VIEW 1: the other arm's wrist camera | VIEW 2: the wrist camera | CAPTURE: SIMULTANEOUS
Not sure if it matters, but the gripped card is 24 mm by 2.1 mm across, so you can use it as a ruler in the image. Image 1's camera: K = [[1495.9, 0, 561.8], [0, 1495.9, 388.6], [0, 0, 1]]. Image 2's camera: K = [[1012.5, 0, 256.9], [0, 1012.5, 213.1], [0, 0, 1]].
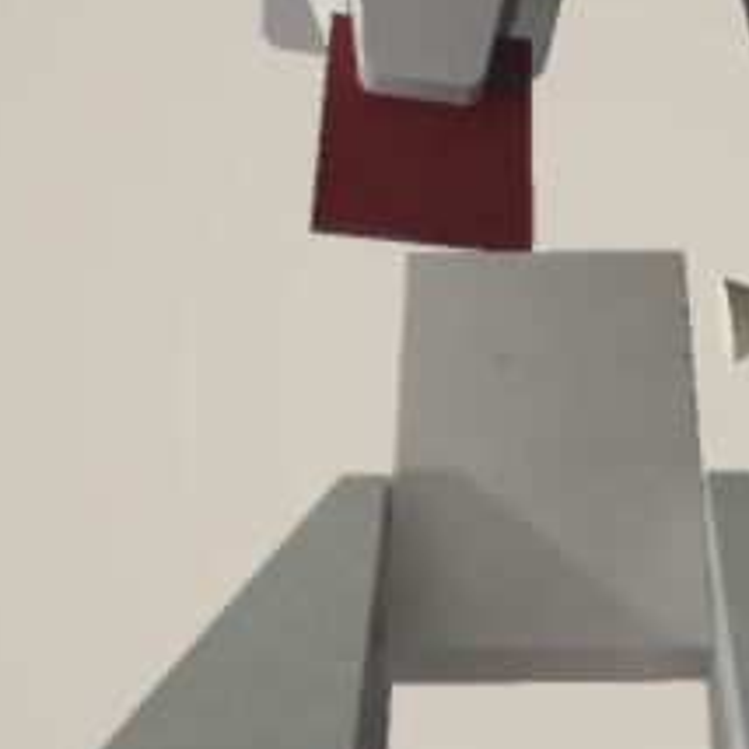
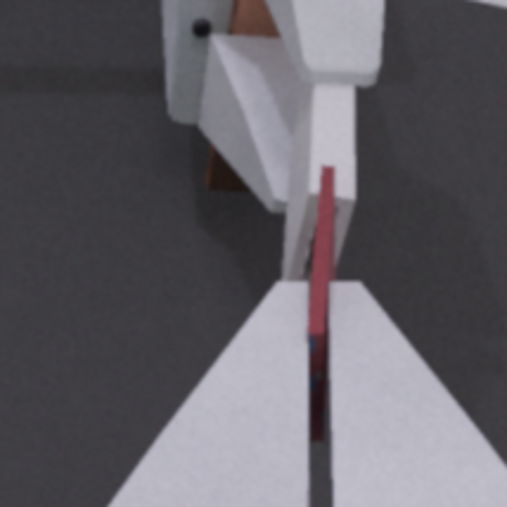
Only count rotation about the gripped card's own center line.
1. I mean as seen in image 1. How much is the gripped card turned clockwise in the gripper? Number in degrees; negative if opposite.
0.0
